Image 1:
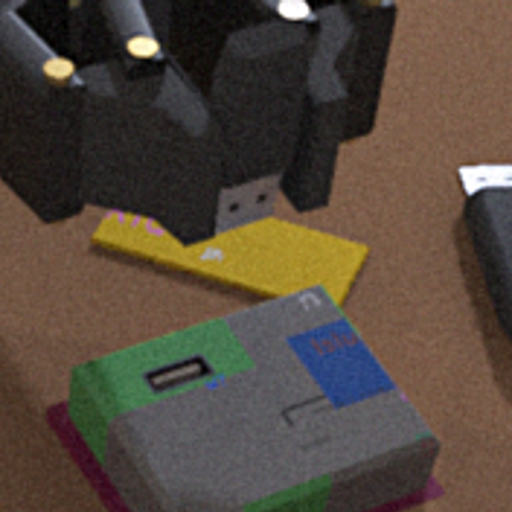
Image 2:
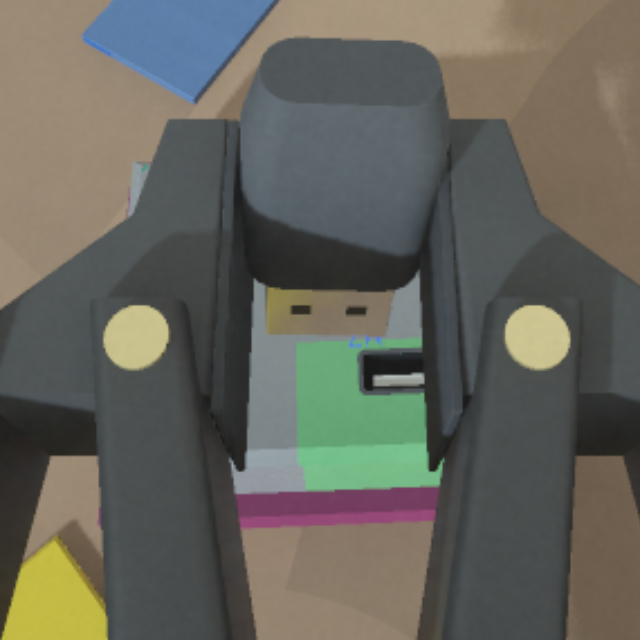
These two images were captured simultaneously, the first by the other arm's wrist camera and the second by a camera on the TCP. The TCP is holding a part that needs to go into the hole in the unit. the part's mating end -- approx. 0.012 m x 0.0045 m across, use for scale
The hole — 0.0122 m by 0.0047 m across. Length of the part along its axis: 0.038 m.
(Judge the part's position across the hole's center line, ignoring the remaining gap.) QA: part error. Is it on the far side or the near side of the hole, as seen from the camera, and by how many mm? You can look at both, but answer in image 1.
Far side, 10.0 mm
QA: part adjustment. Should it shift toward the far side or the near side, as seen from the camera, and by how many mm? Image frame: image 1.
Near side, 10.0 mm
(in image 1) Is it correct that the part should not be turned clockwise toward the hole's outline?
Yes
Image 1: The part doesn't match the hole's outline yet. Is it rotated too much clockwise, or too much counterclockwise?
It's rotated too much clockwise.
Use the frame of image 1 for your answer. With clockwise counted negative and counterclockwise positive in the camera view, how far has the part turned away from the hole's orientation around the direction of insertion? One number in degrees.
-2.1°
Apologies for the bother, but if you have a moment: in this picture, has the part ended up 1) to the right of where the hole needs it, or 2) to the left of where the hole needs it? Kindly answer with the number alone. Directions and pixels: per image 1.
1
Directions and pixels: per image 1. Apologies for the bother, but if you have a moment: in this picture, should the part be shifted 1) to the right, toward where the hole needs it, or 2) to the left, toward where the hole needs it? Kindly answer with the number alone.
2
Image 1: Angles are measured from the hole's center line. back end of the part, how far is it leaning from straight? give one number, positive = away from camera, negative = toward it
-4.8°
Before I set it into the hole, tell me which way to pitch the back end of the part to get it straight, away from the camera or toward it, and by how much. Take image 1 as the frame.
Away from the camera by 4.8°
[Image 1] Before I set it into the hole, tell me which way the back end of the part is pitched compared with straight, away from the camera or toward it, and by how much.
Toward the camera by 4.8°
